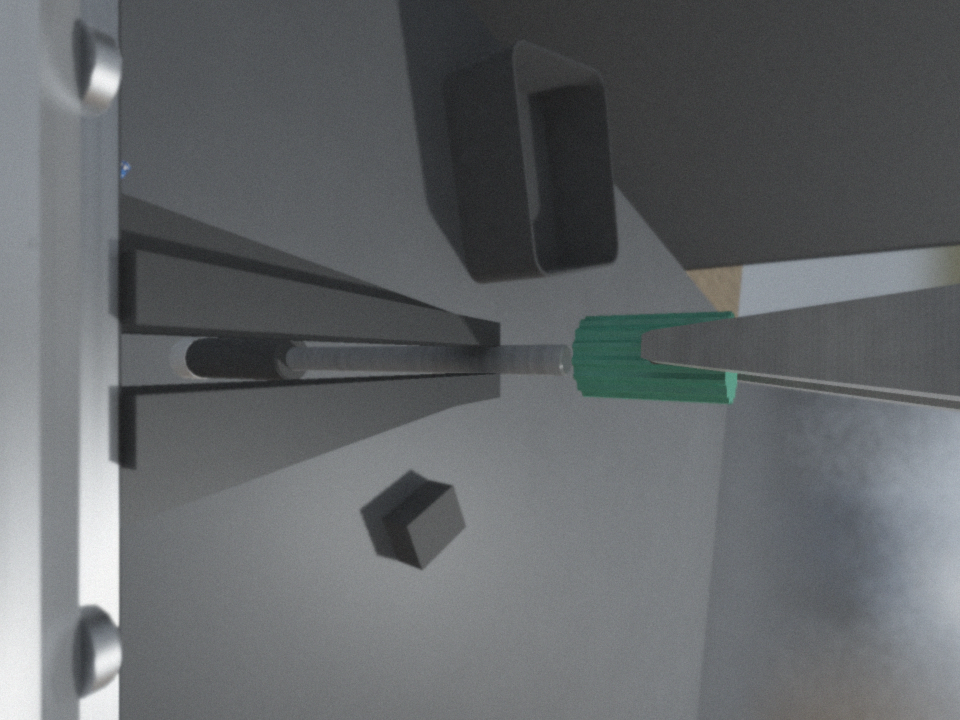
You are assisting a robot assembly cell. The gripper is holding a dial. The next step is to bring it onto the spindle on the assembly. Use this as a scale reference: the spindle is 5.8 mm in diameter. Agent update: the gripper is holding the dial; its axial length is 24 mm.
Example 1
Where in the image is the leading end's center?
(587, 356)
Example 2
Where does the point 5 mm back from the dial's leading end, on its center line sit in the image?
(614, 356)
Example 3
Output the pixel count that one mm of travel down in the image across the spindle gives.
5.5
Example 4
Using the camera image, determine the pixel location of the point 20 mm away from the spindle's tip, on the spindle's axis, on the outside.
(682, 361)
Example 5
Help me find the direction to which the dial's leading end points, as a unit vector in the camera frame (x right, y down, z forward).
[-0.84, -0.01, 0.54]
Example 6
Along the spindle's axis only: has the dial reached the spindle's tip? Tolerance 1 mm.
No
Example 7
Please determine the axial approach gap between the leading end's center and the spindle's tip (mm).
3 mm
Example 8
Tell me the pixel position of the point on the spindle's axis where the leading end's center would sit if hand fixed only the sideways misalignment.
(585, 360)
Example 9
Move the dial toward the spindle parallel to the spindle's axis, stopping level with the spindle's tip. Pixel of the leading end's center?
(569, 356)
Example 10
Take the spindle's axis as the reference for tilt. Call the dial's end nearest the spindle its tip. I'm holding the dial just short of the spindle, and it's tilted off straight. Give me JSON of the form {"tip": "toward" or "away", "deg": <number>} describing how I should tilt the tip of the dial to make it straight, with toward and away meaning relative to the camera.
{"tip": "toward", "deg": 4}
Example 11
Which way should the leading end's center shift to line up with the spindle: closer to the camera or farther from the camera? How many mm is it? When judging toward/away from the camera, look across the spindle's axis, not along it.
Closer, 1 mm
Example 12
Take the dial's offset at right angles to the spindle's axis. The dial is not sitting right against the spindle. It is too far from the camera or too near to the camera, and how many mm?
Too far from the camera, by 1 mm.
